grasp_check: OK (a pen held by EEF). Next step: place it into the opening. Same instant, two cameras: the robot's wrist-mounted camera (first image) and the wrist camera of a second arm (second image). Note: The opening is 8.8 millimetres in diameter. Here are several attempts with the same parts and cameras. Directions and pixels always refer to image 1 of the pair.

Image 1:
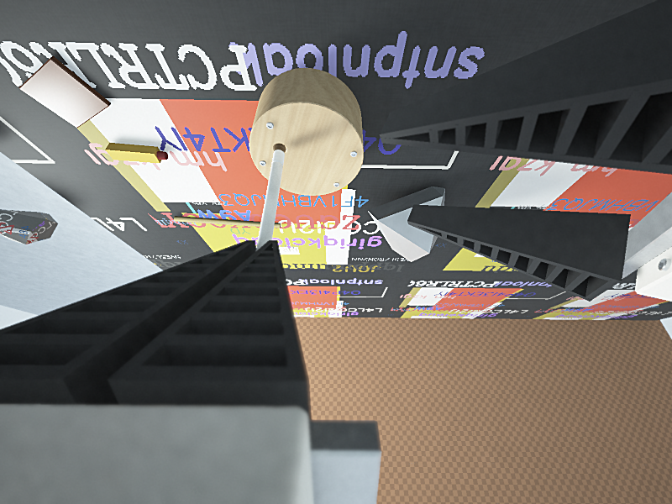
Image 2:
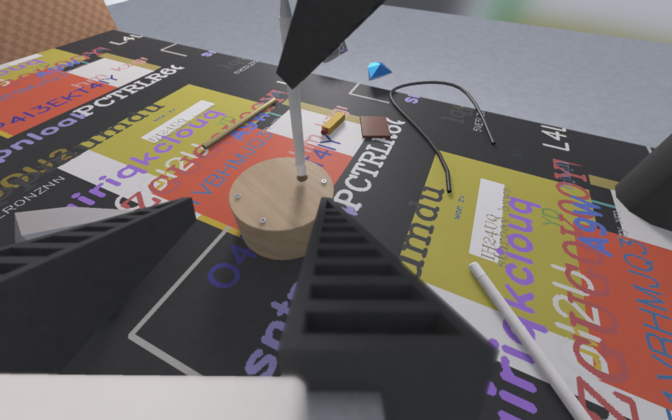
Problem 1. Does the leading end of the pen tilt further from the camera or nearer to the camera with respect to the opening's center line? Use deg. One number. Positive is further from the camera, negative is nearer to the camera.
0

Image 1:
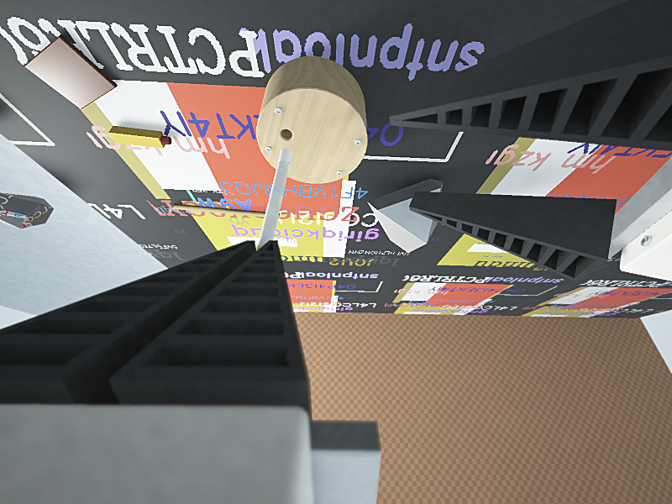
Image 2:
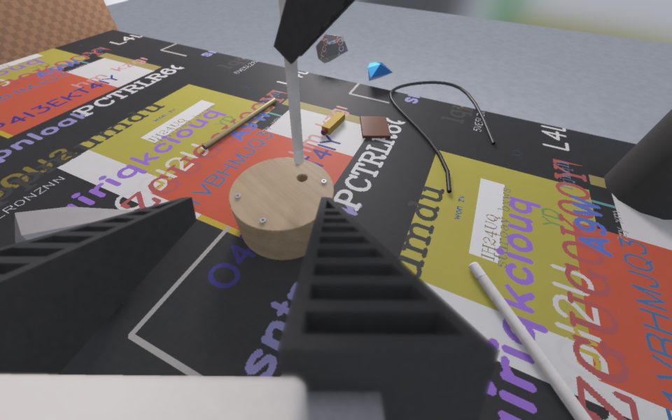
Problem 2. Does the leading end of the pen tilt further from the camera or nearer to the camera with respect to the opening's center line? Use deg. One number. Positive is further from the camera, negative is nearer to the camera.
-2

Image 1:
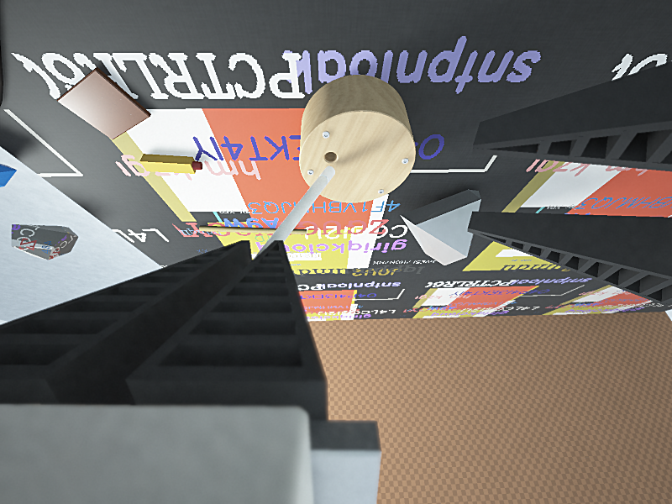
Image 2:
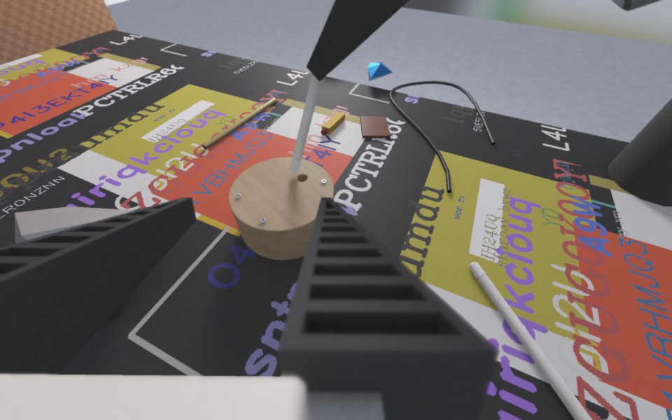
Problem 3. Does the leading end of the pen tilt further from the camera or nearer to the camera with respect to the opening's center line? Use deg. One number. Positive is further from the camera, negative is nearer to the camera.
+7

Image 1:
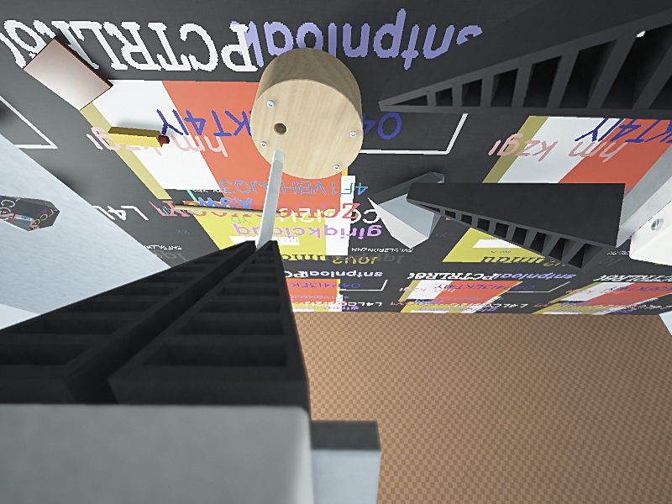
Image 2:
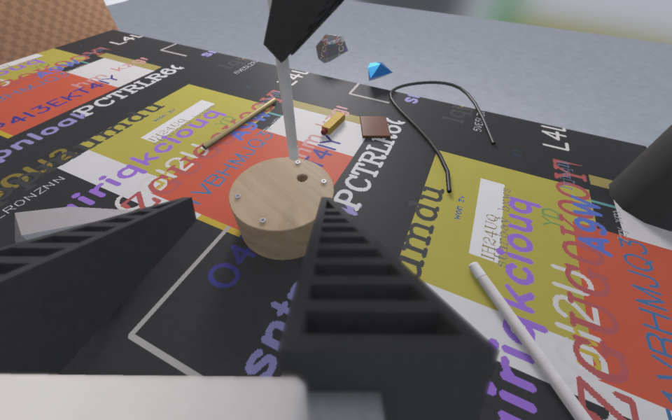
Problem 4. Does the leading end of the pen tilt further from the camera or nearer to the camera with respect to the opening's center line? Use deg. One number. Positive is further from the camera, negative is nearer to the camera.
0

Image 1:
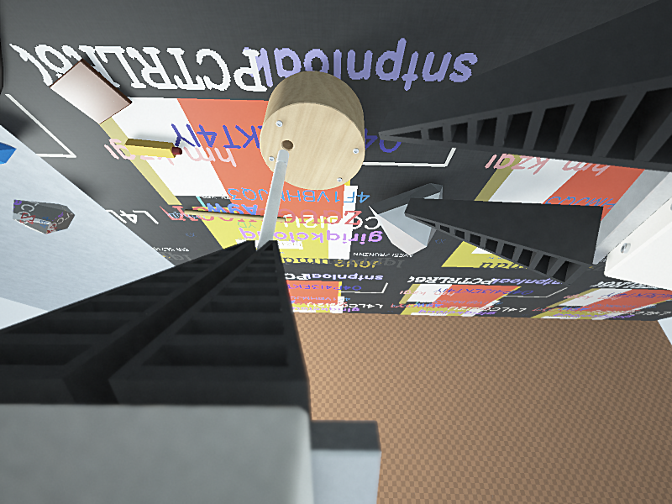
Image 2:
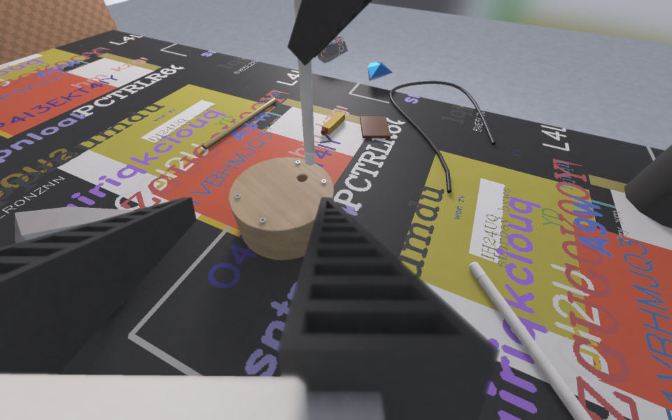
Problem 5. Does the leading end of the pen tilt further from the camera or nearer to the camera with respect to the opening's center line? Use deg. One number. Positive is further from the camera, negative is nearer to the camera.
-1

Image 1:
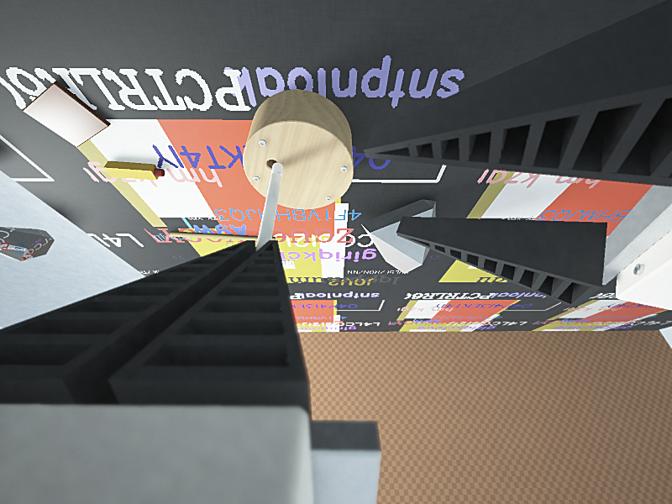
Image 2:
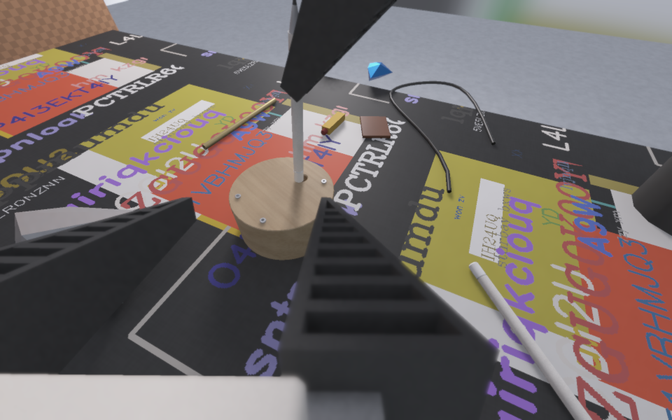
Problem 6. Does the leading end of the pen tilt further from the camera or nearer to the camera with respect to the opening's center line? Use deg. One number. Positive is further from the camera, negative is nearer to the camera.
+5
